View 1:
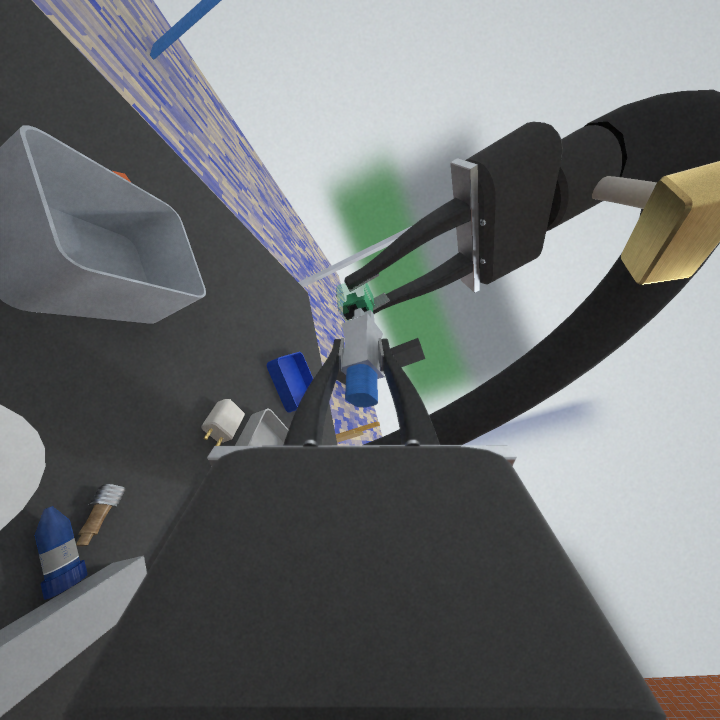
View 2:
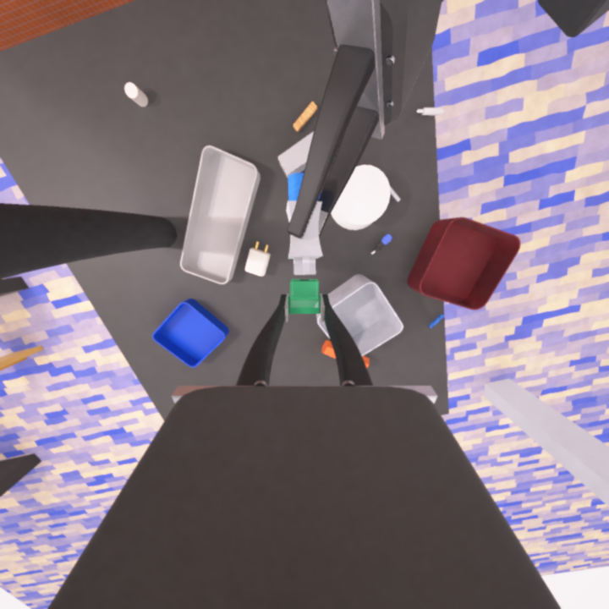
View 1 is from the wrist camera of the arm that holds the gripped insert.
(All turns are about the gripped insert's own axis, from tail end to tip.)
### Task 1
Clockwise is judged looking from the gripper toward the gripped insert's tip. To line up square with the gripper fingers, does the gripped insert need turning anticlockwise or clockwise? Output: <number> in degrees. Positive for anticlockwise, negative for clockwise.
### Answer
-30
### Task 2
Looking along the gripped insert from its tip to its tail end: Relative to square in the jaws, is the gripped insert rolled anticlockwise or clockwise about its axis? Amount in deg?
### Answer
clockwise, 30°
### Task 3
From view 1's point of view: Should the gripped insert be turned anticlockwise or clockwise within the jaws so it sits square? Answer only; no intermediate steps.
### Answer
clockwise
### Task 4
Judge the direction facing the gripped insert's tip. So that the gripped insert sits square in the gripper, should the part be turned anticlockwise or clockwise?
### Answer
anticlockwise
